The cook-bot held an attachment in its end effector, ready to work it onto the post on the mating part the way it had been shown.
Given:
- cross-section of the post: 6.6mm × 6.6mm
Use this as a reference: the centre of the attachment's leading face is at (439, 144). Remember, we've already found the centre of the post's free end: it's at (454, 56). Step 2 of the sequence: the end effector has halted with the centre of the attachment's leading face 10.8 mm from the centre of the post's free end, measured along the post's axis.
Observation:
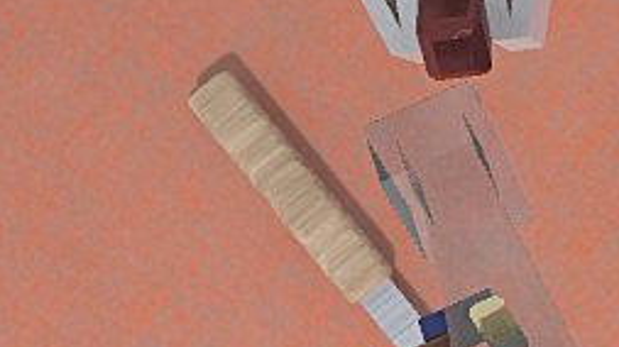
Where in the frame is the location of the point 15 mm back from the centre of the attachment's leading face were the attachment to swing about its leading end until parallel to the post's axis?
(435, 240)

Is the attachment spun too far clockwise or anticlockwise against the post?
anticlockwise

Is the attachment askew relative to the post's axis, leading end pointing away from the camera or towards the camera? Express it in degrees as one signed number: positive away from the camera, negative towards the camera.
-3

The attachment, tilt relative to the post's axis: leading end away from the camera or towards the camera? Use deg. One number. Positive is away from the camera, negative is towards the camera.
-3

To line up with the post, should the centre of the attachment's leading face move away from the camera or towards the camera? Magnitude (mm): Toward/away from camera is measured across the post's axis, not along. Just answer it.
3 mm towards

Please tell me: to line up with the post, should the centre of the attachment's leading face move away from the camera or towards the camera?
Towards

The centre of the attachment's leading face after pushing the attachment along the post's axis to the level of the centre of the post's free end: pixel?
(442, 82)

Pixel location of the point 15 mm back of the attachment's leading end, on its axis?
(476, 248)

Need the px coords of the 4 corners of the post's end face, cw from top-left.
(428, 40), (469, 35), (479, 71), (438, 77)

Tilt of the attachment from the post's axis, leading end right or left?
Left
